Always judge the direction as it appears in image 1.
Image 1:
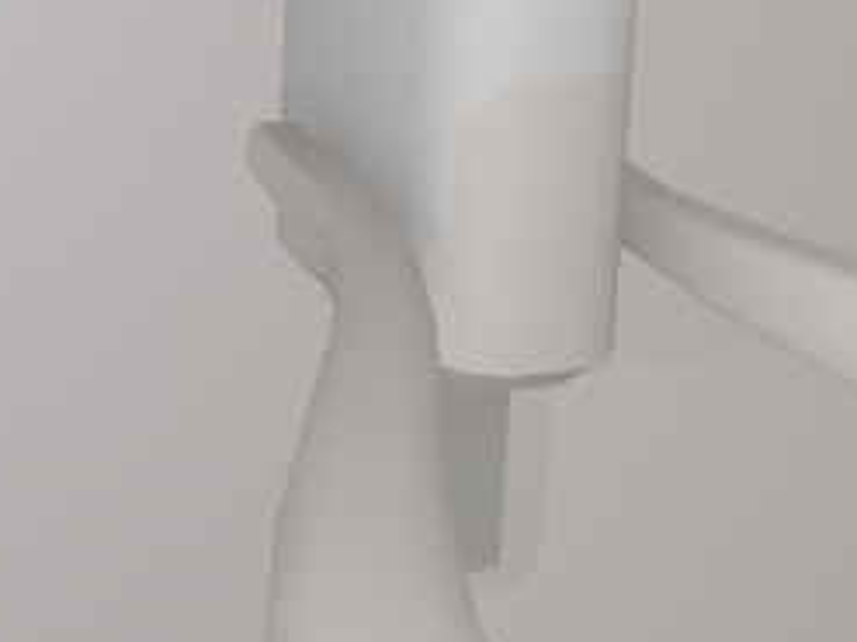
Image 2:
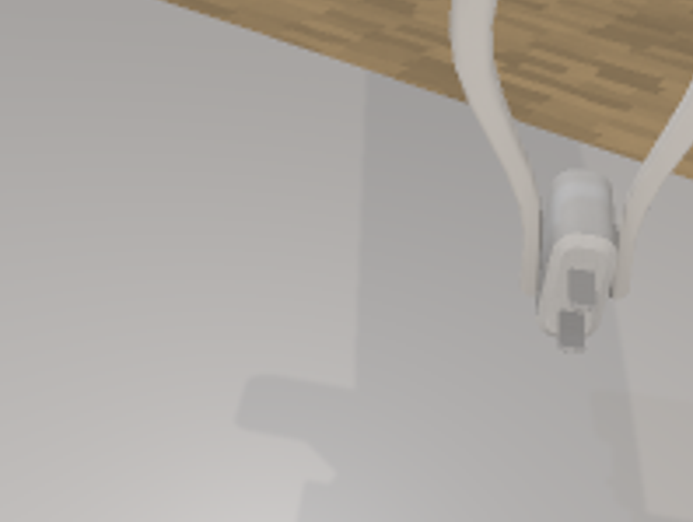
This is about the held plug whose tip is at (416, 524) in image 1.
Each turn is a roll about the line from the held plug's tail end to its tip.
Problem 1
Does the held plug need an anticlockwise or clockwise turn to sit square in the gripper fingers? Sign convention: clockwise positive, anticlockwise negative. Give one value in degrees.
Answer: 7
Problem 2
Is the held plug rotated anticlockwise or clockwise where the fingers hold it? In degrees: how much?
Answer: Anticlockwise, 7°
